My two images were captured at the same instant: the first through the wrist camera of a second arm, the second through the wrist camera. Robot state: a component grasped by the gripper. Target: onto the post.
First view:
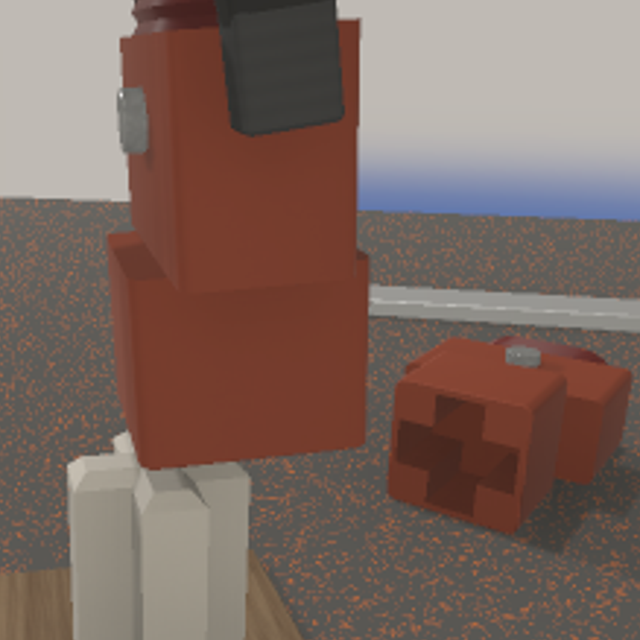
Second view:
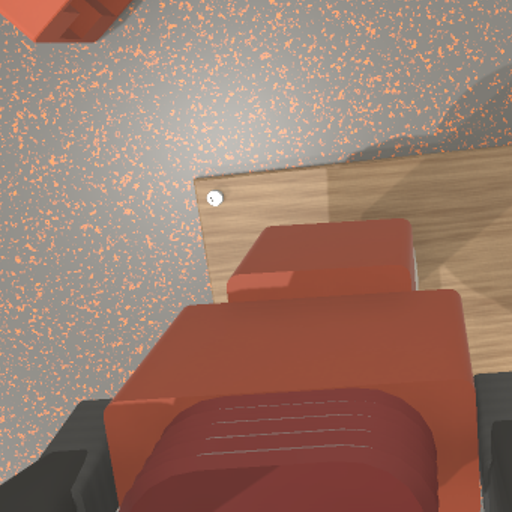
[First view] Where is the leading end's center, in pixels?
(231, 416)

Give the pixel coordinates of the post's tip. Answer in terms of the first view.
(156, 457)

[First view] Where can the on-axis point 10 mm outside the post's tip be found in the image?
(156, 391)

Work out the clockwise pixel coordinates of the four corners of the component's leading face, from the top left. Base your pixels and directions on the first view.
(115, 390), (302, 371), (371, 447), (141, 473)

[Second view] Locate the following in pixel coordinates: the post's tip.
(358, 332)

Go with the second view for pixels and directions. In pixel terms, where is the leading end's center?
(342, 292)

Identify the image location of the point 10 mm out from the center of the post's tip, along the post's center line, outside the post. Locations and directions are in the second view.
(354, 354)

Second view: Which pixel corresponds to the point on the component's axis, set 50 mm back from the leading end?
(299, 451)

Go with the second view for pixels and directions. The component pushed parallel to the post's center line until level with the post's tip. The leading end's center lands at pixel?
(344, 283)

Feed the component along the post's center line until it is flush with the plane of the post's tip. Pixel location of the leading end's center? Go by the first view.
(230, 446)

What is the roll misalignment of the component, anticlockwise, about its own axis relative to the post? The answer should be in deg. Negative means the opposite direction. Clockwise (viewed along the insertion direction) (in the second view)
-3

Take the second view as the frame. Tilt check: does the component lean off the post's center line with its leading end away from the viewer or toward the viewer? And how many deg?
toward, 3°

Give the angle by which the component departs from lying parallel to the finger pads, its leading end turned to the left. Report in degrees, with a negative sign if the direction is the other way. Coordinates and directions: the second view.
0

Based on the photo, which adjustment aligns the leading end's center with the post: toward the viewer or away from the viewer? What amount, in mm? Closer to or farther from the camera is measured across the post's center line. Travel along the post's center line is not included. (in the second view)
away, 9.9 mm

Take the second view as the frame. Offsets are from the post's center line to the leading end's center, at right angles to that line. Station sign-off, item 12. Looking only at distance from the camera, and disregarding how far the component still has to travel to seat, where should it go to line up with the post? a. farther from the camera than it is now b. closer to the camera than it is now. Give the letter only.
a

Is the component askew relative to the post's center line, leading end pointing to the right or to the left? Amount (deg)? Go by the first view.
right, 3°

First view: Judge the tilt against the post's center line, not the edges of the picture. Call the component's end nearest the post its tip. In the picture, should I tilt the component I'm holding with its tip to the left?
Yes
